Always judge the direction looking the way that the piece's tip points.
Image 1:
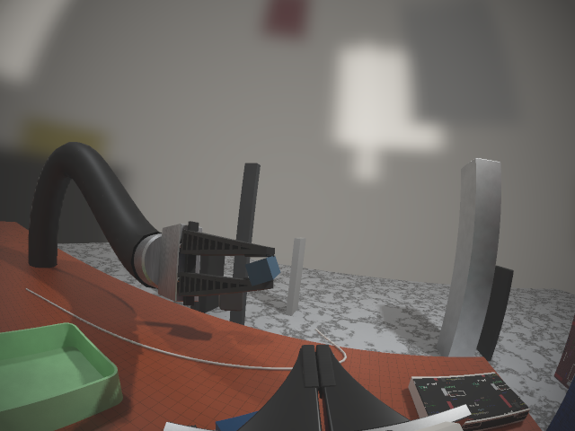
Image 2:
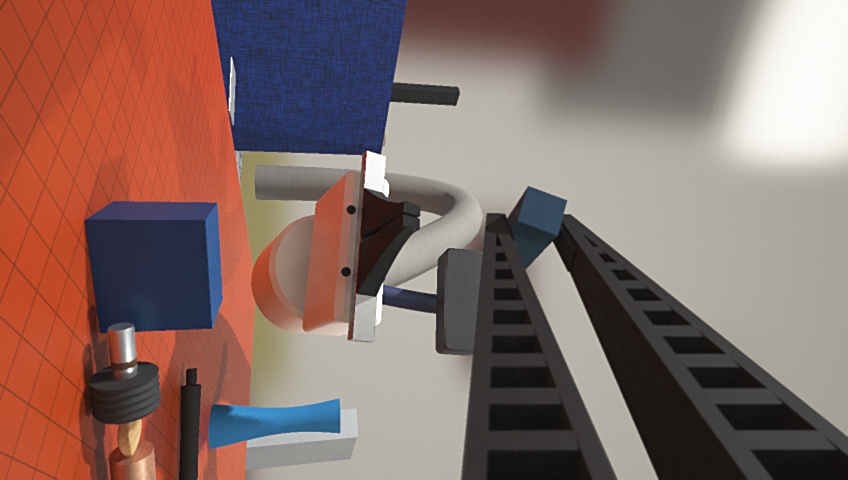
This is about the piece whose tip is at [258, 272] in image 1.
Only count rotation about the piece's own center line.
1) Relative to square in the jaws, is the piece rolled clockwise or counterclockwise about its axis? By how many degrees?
clockwise, 20°
